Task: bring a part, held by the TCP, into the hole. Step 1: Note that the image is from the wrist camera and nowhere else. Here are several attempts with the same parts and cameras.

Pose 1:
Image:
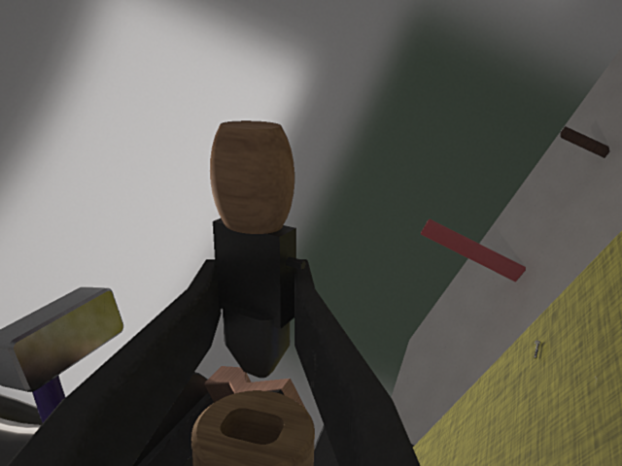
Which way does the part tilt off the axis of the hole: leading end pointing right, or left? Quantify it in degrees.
right, 1°
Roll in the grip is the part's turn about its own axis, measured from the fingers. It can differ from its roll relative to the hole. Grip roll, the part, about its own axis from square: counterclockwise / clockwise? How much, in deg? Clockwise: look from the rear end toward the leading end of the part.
clockwise, 32°
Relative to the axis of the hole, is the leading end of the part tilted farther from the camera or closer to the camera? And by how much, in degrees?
farther, 1°
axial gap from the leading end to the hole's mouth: 25.5 mm

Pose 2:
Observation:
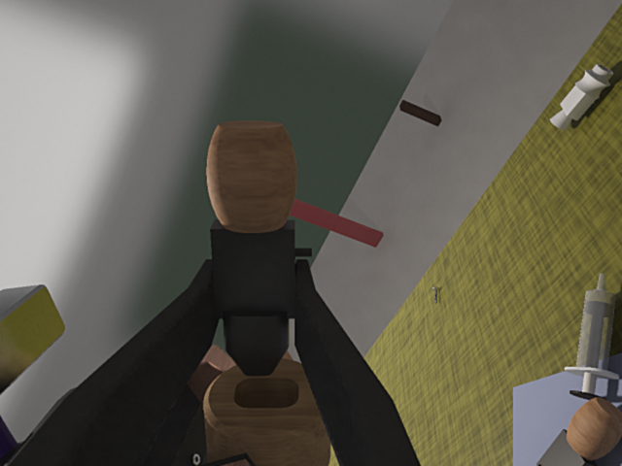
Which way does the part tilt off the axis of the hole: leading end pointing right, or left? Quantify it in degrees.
0°
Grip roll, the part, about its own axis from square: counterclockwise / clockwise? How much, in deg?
0°
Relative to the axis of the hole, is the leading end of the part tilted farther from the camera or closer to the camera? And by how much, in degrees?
0°
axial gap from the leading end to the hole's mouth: 7.5 mm

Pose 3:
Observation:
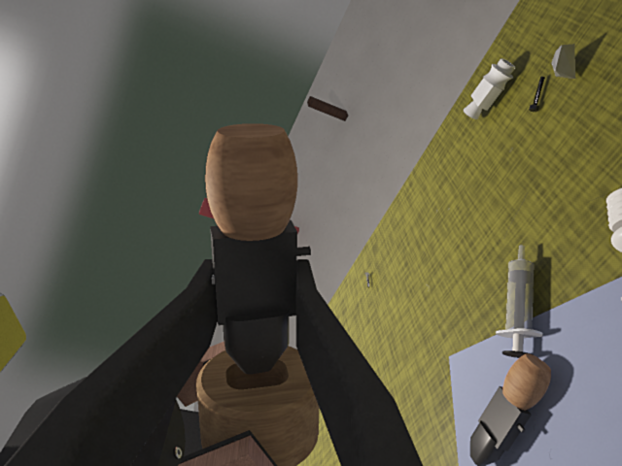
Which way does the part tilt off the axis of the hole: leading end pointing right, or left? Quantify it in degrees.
0°
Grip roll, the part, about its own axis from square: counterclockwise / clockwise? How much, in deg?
counterclockwise, 13°
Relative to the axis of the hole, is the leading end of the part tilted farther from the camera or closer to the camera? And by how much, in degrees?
farther, 5°
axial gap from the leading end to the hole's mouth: 5.8 mm

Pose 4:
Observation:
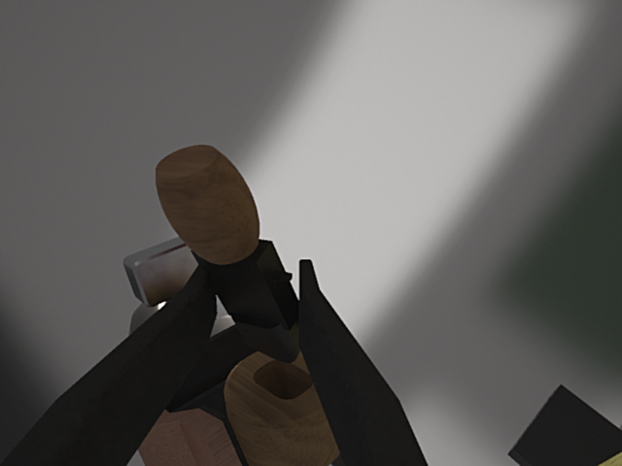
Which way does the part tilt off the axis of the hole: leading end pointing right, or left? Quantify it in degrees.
right, 15°
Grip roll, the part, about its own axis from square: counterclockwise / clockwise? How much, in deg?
clockwise, 29°
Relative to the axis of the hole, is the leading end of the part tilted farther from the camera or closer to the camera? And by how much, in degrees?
farther, 13°
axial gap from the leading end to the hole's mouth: 10.8 mm

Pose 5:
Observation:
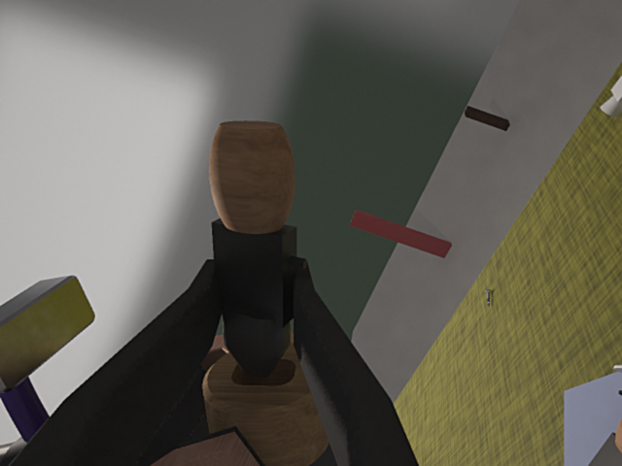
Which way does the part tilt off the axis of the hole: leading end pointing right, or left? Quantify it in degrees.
left, 4°
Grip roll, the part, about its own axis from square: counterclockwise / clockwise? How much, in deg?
clockwise, 28°
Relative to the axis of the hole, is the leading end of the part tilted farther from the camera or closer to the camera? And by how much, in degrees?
farther, 3°
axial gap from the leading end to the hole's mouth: 2.9 mm

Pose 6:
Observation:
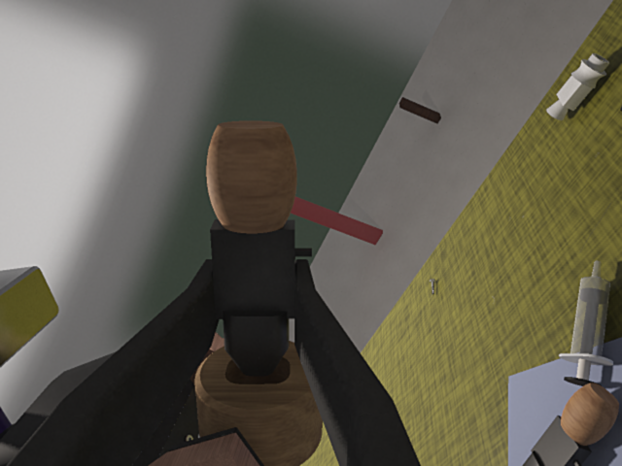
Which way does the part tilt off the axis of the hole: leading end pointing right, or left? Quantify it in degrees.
0°
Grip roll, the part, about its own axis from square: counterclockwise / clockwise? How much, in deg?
0°
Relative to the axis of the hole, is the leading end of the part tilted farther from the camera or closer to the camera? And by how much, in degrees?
0°
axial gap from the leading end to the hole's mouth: 0.2 mm
